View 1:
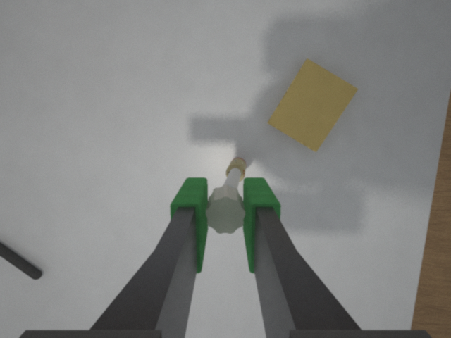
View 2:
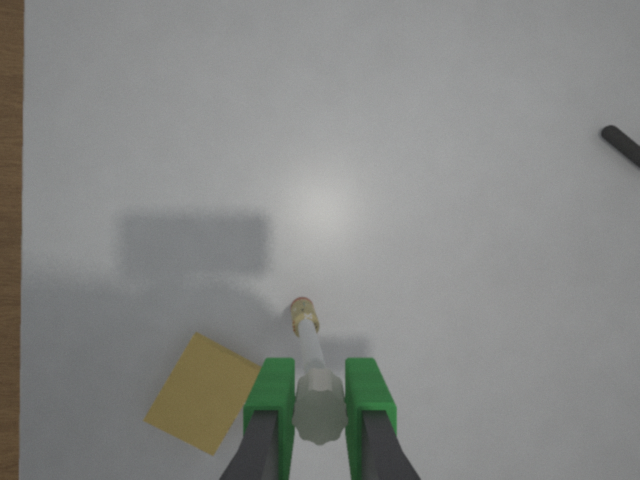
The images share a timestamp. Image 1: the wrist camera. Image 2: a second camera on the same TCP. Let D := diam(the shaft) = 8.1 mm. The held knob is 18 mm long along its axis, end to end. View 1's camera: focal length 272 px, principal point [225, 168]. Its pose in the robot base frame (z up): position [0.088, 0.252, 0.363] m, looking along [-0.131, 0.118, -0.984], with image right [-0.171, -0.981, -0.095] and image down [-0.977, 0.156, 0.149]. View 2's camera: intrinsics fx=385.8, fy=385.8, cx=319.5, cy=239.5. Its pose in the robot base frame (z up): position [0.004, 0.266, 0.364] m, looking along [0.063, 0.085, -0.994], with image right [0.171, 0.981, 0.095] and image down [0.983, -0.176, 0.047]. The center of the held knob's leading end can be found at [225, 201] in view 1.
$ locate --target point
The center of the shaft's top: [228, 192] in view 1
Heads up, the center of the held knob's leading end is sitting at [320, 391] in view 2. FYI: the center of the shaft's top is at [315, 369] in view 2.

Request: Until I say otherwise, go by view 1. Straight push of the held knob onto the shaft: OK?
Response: No. Tilt the held knob's back end 5° left and 3° up in the image, pivoting on its leading end. Then guide it straight on.
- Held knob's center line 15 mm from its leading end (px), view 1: [225, 213]
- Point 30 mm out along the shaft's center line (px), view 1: [222, 209]
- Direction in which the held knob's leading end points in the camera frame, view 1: [0.00, -0.20, 0.98]
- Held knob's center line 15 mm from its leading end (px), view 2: [320, 412]
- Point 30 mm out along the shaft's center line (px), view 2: [324, 409]
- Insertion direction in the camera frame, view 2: [-0.09, -0.05, 0.99]
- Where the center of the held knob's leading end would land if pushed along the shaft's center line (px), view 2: [315, 369]
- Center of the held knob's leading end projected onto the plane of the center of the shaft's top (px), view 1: [228, 192]
